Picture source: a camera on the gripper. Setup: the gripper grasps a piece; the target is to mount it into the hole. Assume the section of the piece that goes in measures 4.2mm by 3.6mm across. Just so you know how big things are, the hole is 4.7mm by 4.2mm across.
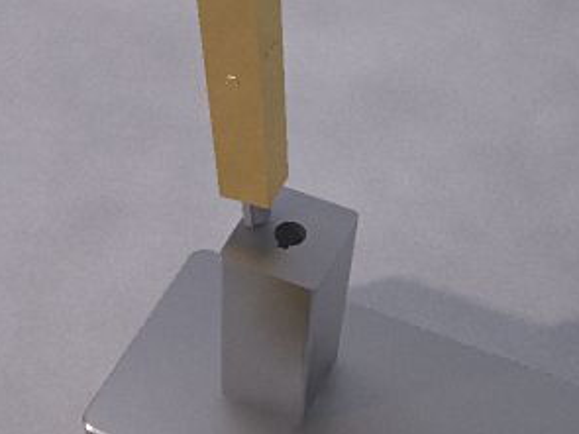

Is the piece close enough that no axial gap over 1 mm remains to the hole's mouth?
yes

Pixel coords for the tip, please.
(256, 214)

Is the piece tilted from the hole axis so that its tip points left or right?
right

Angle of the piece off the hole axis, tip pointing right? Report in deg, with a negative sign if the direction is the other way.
5

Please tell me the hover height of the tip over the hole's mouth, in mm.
0.3

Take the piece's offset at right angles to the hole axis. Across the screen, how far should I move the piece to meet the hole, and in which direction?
4.4 mm to the right

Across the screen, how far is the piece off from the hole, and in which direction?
4.4 mm to the left

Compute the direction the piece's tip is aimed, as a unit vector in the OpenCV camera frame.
[0.10, 0.54, 0.84]

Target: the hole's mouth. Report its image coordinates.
(290, 233)

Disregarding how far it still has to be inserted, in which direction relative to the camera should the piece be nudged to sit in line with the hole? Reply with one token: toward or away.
toward

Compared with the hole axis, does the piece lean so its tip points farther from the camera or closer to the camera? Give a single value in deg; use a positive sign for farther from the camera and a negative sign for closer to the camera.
-2

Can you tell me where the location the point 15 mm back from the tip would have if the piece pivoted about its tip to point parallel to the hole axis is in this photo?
(259, 120)

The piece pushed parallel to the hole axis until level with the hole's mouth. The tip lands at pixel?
(256, 216)

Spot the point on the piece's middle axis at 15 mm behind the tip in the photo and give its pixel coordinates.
(248, 117)
